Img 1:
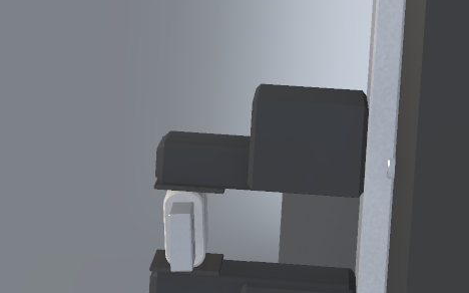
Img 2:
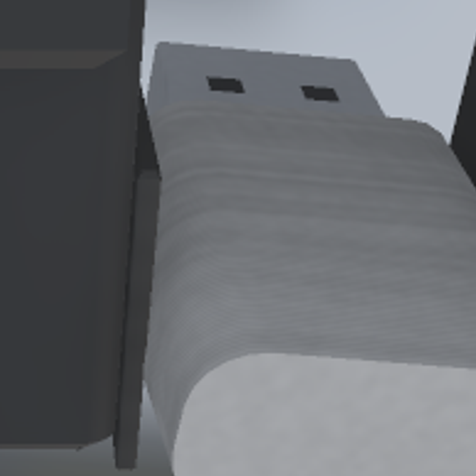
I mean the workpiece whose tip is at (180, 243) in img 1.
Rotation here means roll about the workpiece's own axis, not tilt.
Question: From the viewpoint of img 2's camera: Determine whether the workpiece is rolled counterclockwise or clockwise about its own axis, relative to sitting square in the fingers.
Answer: Clockwise
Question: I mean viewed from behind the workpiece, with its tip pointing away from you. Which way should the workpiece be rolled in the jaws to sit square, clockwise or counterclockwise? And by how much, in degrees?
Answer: Counterclockwise, 5°
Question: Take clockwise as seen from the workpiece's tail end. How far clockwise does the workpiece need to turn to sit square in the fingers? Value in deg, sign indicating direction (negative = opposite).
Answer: -5
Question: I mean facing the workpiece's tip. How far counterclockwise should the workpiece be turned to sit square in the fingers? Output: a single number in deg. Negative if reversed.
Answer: -5
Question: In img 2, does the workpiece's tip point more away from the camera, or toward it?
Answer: Away
